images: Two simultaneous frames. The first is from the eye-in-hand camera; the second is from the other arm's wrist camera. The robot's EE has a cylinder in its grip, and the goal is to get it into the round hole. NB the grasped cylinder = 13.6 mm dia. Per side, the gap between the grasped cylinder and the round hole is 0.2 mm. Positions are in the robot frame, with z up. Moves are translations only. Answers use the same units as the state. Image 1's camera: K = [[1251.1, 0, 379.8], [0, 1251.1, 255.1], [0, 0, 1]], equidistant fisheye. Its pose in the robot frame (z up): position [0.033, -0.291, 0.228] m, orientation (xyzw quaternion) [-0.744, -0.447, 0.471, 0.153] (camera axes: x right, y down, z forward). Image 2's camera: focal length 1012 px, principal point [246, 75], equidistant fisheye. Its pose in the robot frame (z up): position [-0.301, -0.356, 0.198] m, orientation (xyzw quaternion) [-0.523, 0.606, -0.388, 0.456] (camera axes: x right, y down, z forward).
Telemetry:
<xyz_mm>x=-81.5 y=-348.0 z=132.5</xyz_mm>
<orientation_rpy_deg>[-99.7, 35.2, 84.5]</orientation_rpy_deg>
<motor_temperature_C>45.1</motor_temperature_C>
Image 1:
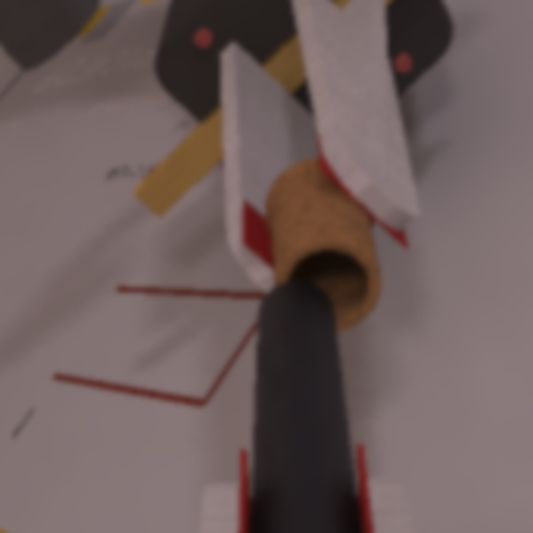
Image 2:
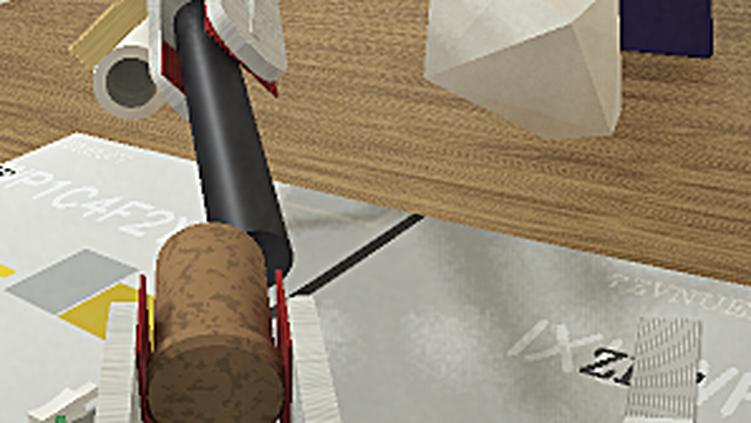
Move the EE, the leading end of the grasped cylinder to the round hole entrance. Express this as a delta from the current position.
x=-1.1 y=7.6 z=0.7
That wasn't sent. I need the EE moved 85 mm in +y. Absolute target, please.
x=-81.5 y=-263.0 z=132.5
